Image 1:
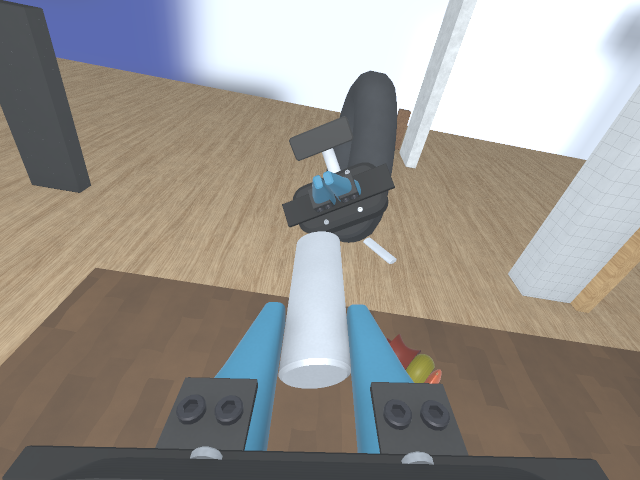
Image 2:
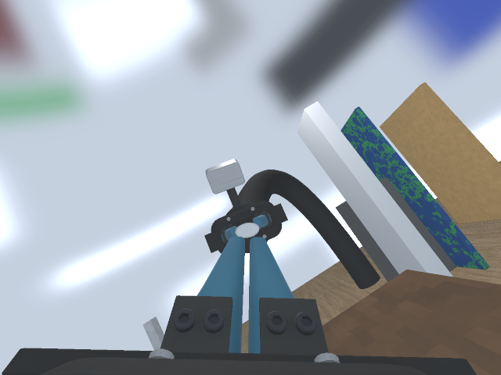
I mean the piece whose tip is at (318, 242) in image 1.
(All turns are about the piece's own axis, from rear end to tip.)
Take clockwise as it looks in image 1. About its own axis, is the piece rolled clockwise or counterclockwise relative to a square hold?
Counterclockwise
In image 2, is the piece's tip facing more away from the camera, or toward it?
Toward
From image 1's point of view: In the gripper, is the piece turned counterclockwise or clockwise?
Counterclockwise
